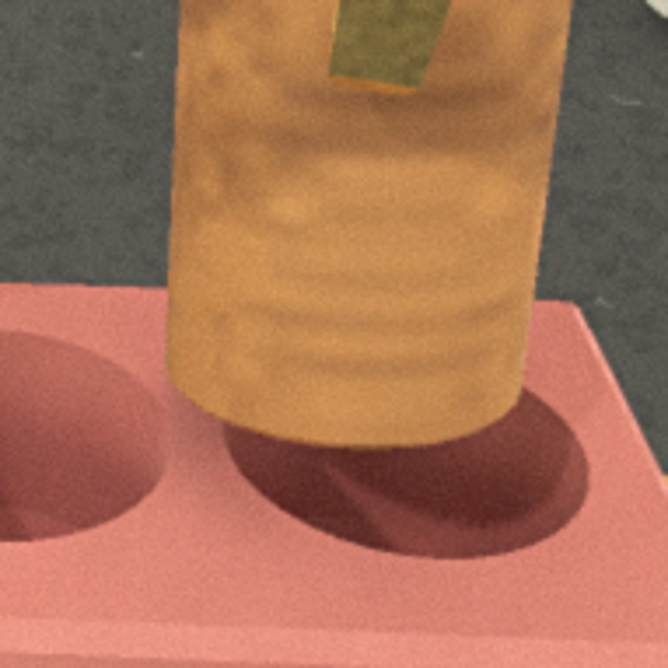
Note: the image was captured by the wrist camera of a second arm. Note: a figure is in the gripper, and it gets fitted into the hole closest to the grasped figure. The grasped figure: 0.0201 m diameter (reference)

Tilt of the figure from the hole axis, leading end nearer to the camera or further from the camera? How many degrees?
10 degrees nearer
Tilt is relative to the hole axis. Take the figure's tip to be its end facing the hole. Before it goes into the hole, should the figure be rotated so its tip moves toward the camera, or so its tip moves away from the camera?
It should be rotated so its tip moves away from the camera.
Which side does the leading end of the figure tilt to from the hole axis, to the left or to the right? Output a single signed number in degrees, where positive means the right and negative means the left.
+6
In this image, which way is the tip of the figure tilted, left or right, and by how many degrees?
Right, 6 degrees
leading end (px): x=338, y=376
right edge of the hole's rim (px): x=589, y=479
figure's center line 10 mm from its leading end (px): x=352, y=213
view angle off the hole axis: 55 degrees
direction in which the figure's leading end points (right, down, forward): [0.03, 0.91, 0.40]
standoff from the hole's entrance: 4 mm
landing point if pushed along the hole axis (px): x=328, y=429
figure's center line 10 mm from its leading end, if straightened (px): x=366, y=228
